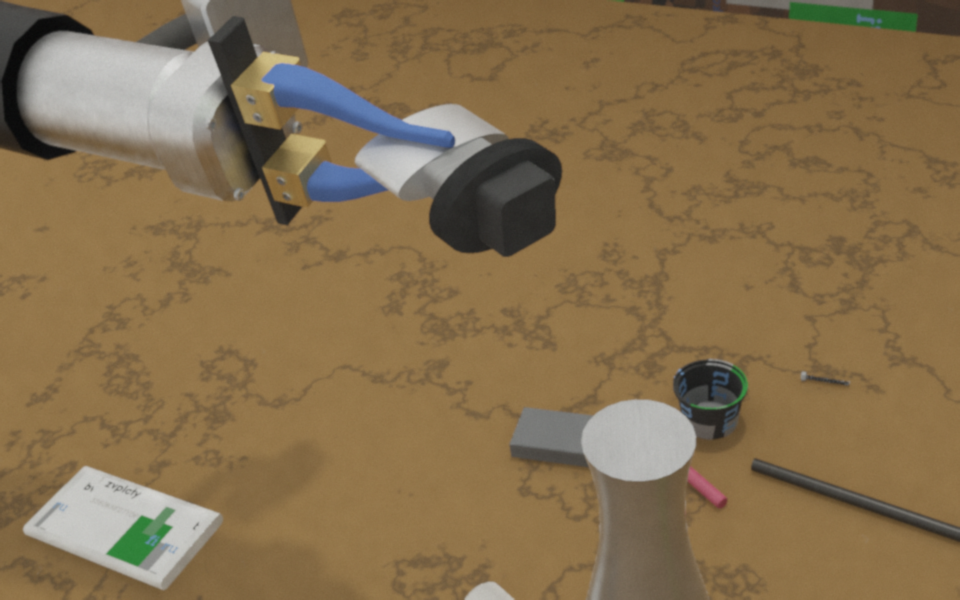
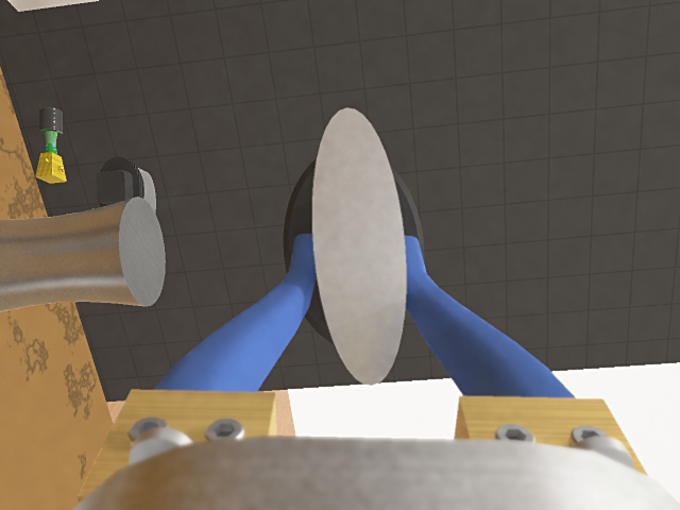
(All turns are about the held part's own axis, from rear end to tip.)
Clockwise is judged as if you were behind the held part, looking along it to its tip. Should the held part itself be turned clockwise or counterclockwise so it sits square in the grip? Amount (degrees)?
6.2° clockwise

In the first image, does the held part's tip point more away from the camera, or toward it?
toward
